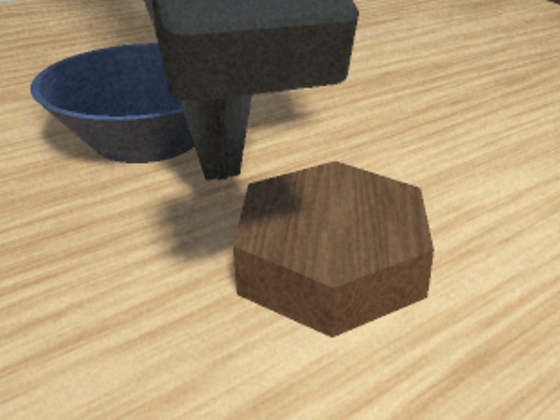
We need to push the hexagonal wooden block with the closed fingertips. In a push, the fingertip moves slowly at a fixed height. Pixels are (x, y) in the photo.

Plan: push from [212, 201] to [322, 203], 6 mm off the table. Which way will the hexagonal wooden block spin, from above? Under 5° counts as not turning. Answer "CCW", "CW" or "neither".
CW
